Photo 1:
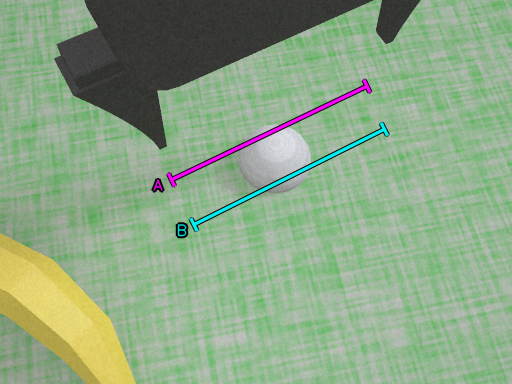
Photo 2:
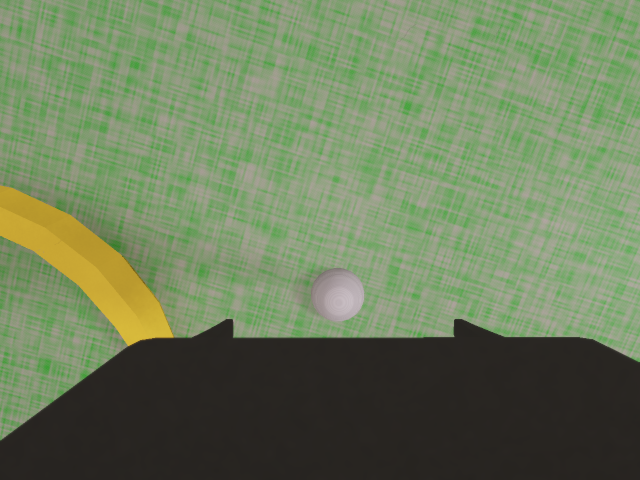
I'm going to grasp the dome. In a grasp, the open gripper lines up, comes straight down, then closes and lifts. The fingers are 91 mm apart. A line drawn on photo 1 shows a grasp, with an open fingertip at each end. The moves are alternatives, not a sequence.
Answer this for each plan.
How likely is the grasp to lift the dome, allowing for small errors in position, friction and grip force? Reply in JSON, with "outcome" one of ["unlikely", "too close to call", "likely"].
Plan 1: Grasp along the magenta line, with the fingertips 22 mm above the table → {"outcome": "unlikely"}
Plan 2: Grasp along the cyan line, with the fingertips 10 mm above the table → {"outcome": "unlikely"}
